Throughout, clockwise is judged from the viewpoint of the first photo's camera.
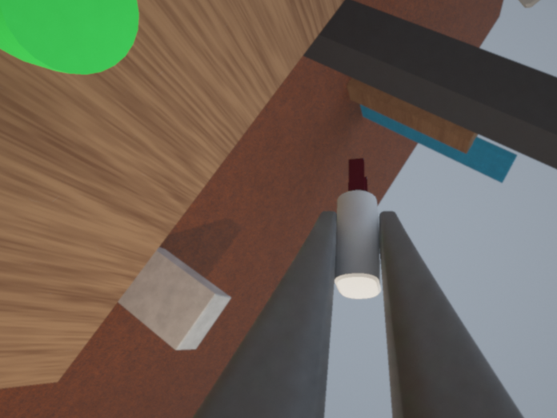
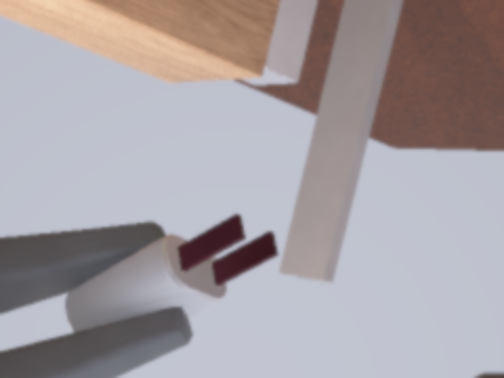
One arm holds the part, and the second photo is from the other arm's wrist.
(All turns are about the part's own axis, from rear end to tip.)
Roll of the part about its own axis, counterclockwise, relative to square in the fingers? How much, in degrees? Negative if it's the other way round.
7
